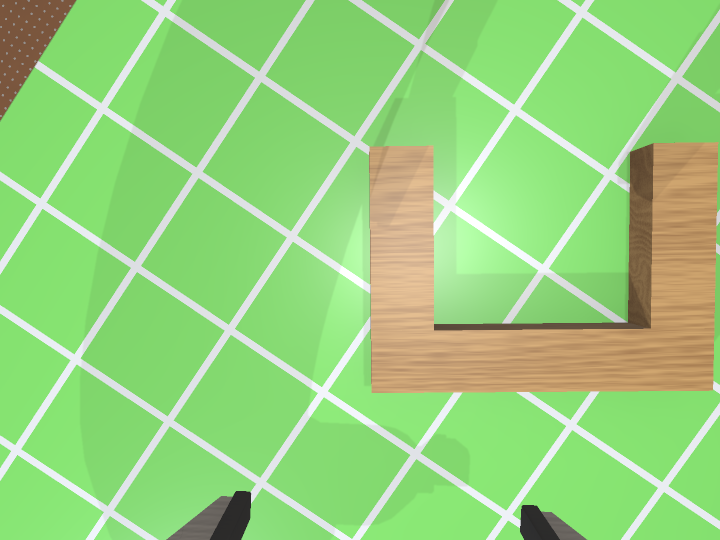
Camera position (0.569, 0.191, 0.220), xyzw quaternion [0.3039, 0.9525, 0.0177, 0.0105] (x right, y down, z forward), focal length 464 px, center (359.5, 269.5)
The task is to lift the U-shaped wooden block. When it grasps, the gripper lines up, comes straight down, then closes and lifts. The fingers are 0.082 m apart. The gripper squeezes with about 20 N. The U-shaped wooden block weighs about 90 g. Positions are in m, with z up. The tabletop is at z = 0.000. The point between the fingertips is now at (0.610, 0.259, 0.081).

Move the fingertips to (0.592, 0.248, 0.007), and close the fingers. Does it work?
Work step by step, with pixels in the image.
Open fingertips: (307, 377) and (484, 386)
Their height above the table: 0.007 m
Way in: a finger hits the U-shaped wooden block at (492, 384).
Answer: No.
